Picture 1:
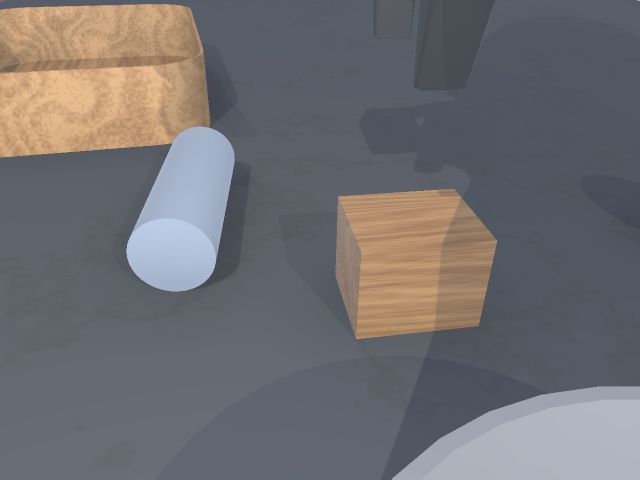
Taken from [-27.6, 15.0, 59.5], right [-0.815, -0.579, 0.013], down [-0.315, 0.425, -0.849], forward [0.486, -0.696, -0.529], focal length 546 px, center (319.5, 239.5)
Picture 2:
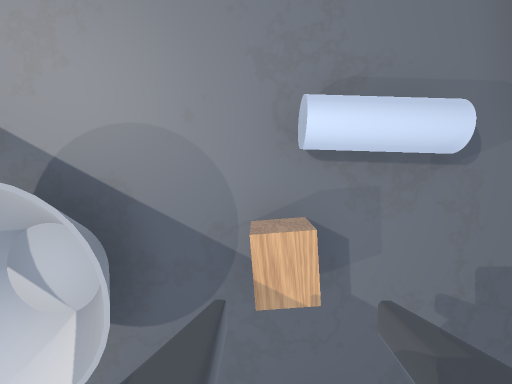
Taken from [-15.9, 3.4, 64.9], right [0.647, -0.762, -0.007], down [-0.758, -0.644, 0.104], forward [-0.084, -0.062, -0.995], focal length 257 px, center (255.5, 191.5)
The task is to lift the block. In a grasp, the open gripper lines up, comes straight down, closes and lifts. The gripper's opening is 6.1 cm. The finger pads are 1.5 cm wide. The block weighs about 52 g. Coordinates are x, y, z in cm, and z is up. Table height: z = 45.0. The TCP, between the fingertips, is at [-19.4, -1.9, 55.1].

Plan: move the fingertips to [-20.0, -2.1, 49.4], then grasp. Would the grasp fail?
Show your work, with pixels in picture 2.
Open fingertips: [234, 272] and [331, 272]
Their height above the table: 4.4 cm
Way in: clear.
Between the pads: nothing. They close 0.4 cm short of it.
Answer: Yes

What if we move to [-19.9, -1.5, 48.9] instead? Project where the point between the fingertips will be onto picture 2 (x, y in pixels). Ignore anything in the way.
[276, 262]

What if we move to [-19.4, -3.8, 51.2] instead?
[315, 295]

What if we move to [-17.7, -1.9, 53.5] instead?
[321, 268]

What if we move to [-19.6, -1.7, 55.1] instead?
[296, 315]
